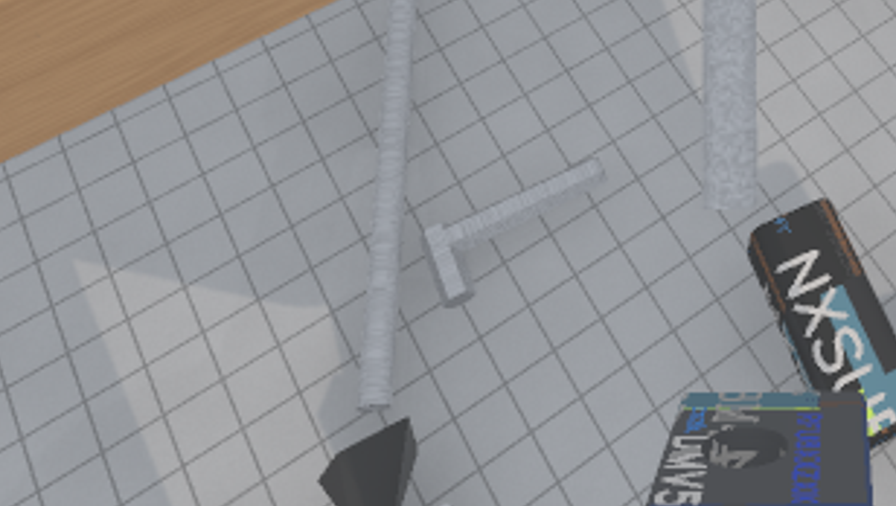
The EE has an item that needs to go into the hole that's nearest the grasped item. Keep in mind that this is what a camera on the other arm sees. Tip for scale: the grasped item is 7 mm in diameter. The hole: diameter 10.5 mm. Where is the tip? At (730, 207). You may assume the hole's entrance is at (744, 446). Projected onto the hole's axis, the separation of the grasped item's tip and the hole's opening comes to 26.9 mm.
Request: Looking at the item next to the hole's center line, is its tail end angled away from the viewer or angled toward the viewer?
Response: away

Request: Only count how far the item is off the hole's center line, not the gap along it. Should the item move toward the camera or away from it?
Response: toward

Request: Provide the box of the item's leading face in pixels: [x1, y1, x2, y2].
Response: [702, 204, 757, 209]

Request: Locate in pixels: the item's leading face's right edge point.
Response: (757, 206)

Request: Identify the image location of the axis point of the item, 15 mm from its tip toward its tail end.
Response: (729, 85)

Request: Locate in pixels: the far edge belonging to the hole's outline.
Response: (744, 427)

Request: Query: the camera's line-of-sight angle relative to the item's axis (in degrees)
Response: 85

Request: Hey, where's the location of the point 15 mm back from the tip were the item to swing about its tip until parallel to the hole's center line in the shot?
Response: (730, 86)

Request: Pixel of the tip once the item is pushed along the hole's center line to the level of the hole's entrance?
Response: (729, 425)

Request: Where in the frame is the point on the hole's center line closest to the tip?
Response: (745, 218)

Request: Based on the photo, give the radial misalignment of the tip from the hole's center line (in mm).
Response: 6.1
